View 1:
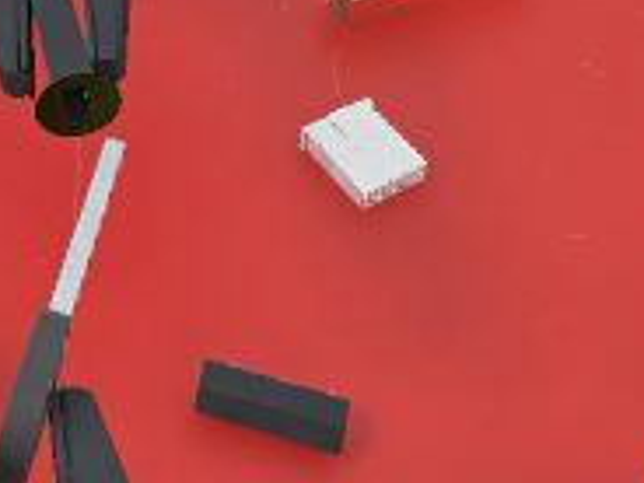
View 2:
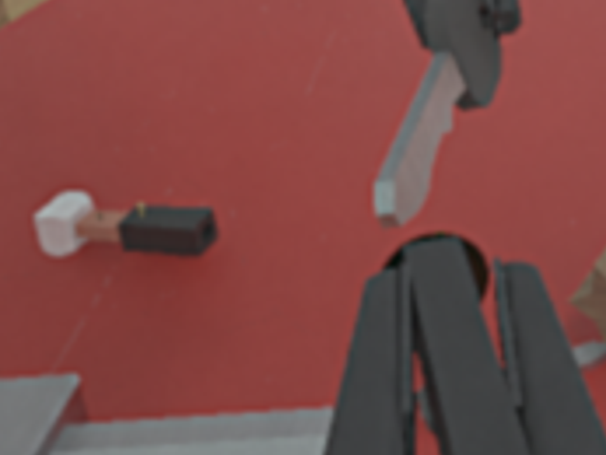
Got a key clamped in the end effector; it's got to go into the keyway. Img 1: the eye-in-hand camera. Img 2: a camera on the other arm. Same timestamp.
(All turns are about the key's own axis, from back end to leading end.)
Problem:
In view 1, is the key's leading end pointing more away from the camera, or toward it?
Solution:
away
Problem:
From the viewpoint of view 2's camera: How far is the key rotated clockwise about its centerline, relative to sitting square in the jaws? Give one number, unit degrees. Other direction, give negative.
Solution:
-9
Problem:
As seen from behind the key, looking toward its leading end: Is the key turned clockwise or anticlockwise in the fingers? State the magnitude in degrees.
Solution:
clockwise, 9 deg
